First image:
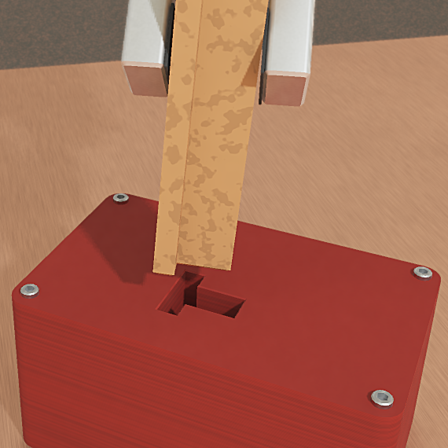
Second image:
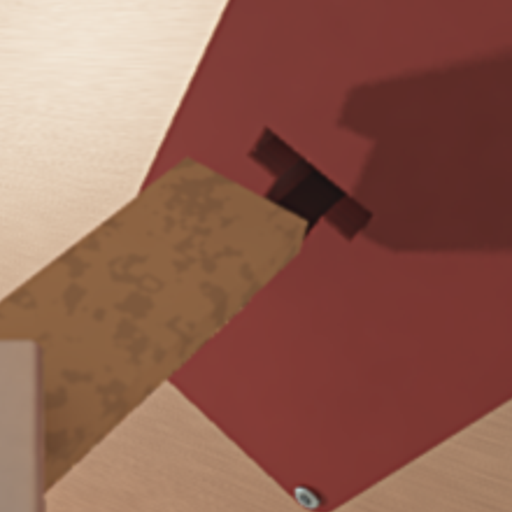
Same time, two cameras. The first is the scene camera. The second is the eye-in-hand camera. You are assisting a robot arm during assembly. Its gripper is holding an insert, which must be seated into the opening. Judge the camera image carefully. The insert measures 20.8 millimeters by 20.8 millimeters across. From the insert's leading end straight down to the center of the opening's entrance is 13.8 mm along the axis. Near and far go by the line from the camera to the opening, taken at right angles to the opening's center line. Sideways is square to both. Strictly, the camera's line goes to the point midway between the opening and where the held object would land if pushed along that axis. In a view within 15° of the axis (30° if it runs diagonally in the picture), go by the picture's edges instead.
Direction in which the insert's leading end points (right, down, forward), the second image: [0.69, -0.58, 0.44]
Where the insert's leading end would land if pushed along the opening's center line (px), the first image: [192, 298]
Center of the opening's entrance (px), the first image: [205, 298]
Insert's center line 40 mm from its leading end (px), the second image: [58, 395]
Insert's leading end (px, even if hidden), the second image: [239, 236]
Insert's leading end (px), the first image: [194, 258]
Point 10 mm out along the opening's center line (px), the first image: [206, 269]
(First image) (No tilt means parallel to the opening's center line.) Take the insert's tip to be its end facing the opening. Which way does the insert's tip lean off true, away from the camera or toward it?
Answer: Away
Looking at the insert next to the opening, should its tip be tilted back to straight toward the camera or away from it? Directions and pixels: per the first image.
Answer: Its tip should be tilted back toward the camera.
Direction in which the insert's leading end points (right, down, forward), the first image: [-0.06, 0.87, 0.49]
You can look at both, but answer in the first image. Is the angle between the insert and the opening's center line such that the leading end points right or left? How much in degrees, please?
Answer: Left, 3 degrees
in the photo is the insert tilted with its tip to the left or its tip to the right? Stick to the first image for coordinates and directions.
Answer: left
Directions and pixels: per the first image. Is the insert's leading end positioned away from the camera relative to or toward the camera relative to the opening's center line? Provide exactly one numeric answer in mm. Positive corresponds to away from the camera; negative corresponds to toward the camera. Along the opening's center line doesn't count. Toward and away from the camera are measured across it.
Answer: 0
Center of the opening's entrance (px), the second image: [287, 214]
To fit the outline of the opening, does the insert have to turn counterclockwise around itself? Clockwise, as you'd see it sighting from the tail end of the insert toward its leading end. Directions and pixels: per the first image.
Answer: No
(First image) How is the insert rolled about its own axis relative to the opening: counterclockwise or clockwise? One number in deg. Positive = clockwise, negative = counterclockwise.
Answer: -17
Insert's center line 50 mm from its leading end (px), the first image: [212, 99]
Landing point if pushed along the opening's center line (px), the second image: [288, 195]
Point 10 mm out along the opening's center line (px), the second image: [253, 244]
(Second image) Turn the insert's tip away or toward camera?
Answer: away
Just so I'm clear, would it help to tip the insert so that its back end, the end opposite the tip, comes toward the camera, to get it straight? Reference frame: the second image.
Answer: Yes
